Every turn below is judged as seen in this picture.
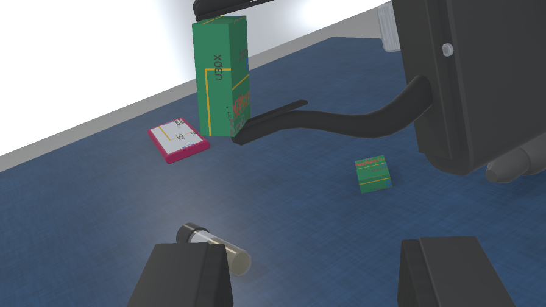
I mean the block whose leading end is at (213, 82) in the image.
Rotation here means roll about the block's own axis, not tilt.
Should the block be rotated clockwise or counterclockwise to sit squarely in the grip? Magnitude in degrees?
Counterclockwise, 13.3°

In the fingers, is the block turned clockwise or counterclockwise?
Clockwise
